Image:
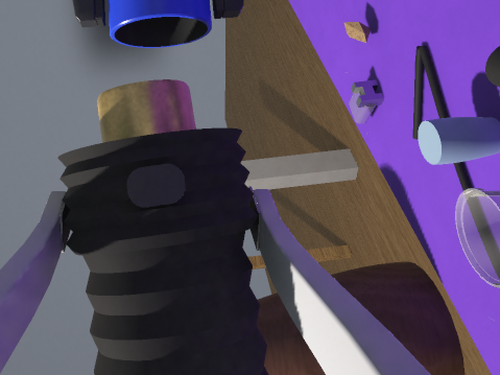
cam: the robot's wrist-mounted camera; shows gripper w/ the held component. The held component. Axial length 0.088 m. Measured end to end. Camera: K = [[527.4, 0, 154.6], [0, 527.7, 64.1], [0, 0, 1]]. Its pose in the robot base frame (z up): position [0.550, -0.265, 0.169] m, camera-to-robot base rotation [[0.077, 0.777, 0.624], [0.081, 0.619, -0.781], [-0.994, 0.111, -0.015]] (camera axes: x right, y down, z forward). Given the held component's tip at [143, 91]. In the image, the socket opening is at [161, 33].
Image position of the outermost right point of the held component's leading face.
[186, 85]

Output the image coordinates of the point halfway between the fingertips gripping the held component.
[159, 204]

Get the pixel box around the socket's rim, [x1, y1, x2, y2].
[114, 16, 207, 46]

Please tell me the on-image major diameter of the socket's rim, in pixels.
94

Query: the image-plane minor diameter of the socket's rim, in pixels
30

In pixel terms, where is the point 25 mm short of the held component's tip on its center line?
[154, 174]

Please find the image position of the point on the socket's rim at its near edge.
[160, 17]

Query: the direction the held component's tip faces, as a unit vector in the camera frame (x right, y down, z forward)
[-0.14, -0.96, 0.25]

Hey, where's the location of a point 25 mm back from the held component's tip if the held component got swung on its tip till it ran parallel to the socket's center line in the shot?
[148, 175]

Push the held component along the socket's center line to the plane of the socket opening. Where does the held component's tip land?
[139, 38]

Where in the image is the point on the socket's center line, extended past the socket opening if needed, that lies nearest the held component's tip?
[165, 86]

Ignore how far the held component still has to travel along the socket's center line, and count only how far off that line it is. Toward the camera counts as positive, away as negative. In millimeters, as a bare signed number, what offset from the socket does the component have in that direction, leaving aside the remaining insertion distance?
-4.2

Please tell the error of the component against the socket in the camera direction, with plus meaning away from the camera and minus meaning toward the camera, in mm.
+4.2 mm

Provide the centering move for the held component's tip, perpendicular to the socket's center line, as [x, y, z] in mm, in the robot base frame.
[-3.2, 2.7, -6.7]

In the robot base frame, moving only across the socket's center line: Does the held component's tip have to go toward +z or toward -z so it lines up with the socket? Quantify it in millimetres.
6.7 mm -z

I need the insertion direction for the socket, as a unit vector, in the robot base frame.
[-0.59, -0.80, -0.04]

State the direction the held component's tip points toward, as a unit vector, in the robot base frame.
[-0.60, -0.80, 0.03]

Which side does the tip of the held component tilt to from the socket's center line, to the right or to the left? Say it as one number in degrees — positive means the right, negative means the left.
-4.4

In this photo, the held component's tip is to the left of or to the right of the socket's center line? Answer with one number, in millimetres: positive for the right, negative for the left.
-6.7

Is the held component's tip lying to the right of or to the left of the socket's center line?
left
